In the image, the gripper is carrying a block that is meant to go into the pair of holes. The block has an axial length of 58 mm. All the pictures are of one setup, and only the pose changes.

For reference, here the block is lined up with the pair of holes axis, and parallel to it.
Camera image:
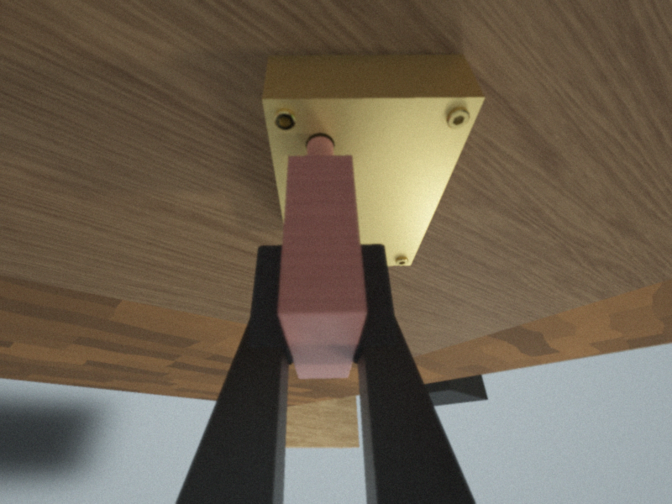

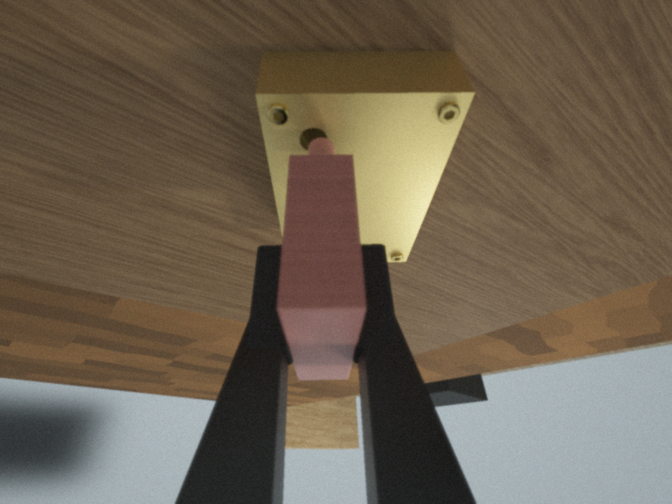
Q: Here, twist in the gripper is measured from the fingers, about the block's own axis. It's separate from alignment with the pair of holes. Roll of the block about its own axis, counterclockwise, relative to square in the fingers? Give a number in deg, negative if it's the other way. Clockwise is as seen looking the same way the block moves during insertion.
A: 0.0
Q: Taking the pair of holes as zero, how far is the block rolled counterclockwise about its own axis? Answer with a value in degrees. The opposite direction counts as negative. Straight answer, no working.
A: 0.0
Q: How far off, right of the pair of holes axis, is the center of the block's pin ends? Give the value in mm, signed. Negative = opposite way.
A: 2.4
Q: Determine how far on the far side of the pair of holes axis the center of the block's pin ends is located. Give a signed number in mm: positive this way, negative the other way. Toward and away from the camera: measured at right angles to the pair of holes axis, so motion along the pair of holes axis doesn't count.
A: 0.6
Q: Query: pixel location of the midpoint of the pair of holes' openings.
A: [314, 180]
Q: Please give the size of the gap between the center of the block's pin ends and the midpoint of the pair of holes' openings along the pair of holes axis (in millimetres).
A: 2.9

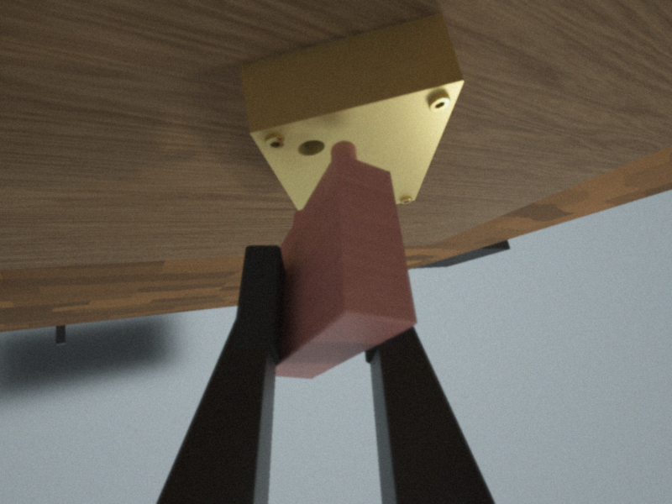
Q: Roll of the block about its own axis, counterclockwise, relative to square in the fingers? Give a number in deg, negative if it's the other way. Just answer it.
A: -24.3
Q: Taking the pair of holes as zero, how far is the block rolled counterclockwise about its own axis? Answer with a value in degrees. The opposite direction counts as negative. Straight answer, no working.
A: -33.7
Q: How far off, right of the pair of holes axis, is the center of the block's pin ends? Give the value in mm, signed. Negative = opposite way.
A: -0.2
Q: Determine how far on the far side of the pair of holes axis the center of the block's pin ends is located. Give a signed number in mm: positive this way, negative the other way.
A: -6.3
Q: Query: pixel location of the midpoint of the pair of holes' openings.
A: [318, 171]
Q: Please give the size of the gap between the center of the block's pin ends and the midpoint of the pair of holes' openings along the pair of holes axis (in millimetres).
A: 8.8

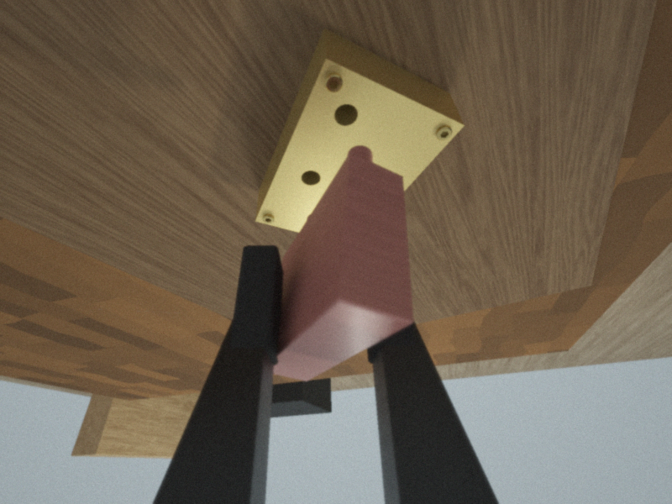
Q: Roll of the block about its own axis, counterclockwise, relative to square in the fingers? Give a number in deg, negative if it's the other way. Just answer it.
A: -24.7
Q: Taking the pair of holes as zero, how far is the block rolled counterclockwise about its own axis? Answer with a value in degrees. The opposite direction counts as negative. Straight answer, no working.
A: 0.3
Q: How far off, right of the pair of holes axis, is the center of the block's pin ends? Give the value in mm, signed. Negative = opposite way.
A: 2.6
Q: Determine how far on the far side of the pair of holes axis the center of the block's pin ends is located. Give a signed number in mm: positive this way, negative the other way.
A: -4.2
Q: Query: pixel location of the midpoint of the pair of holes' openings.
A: [326, 149]
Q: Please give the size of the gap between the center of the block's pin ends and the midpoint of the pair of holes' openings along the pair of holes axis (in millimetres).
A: 27.7
